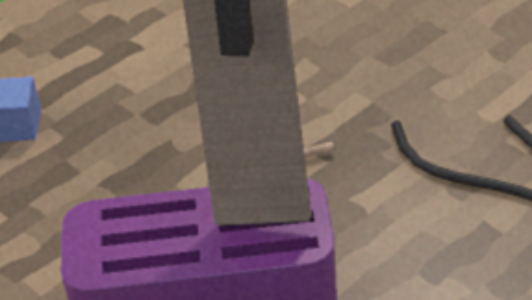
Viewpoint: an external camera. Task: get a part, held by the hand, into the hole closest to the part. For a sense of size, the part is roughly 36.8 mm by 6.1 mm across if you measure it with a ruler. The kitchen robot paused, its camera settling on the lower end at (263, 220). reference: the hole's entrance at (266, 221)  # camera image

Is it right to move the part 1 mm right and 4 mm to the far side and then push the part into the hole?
No. Tilt the part's back end 24° to the near side, pivoting on its lower end. Turn it 14° counterclockwise, as seen from its back end. Then make that move, and push it straight in.
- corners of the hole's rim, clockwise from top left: (218, 221), (313, 210), (315, 221), (219, 232)
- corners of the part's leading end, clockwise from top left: (218, 219), (311, 215), (309, 221), (214, 225)
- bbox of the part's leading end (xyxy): [214, 215, 311, 225]
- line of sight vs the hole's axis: 46°
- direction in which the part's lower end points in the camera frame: [0.10, 0.94, 0.33]
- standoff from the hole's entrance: 5 mm
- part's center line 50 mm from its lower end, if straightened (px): (253, 119)
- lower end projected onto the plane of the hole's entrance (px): (264, 229)
